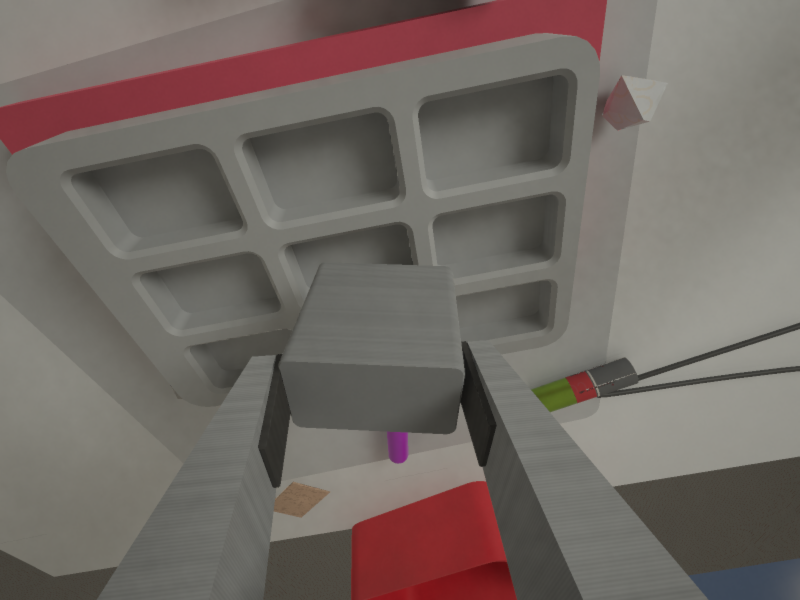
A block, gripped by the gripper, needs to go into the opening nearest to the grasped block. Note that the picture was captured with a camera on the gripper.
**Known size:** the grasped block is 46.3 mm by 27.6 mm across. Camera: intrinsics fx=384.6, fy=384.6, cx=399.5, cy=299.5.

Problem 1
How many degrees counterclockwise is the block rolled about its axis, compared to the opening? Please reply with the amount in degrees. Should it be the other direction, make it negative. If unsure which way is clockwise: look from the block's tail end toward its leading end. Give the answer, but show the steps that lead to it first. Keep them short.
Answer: Across its leading end, its midline runs from (323, 294) to (449, 298)
Matched to the opening, that would run from (325, 303) to (448, 289)
So it's rolled about 10° clockwise
Answer: -10
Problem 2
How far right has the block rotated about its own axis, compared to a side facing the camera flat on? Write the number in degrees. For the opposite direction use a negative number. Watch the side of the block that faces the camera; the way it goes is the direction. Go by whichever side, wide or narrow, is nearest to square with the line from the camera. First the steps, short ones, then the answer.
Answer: Across its leading end, its midline runs from (323, 294) to (449, 298)
Square to the camera, that would run from (322, 288) to (447, 304)
So it's rolled about 7° left
Answer: -7
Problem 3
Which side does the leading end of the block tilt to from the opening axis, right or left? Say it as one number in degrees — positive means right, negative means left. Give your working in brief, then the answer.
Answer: Leading end at (385, 296)
30 mm back along its center line: (378, 355)
If it were straight, that would be at (391, 355)
The difference has a component of 13.2 px left
At about 3.35 px/mm, that's 13.2 / 3.35 = 3.9 mm
Its tail end leans asin(3.9 / 30) = 7° that way, so its leading end points right
Answer: 7
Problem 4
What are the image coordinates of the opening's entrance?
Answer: (352, 269)
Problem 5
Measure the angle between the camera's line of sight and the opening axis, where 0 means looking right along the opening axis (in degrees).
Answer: 32 degrees
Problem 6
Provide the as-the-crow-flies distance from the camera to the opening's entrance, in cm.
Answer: 15.5 cm
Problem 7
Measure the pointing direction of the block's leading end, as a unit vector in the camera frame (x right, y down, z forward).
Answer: [0.05, -0.60, 0.80]
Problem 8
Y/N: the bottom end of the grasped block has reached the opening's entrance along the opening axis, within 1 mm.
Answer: no
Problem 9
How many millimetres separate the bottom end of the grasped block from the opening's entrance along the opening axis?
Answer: 18.7 mm
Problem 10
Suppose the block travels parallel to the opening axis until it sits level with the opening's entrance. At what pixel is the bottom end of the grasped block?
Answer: (383, 268)
